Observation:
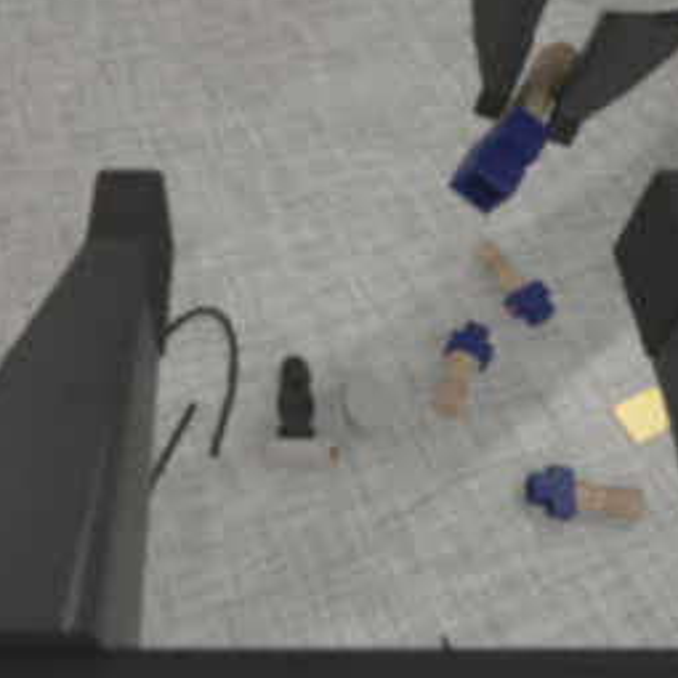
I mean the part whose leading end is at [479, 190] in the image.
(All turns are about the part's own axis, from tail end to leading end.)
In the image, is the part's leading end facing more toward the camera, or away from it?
toward

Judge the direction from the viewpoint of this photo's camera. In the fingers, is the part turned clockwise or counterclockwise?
clockwise

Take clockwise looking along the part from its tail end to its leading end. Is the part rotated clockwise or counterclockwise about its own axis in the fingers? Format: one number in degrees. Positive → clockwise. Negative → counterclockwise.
-20
